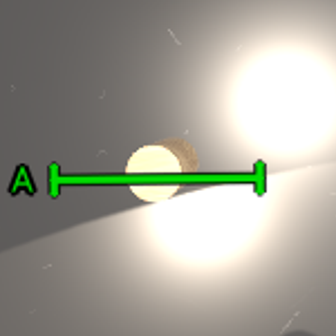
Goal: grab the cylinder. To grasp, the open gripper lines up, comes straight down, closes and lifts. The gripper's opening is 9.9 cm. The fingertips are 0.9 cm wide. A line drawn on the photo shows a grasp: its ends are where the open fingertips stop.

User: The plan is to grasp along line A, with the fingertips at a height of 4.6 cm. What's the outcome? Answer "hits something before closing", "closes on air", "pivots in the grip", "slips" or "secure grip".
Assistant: closes on air
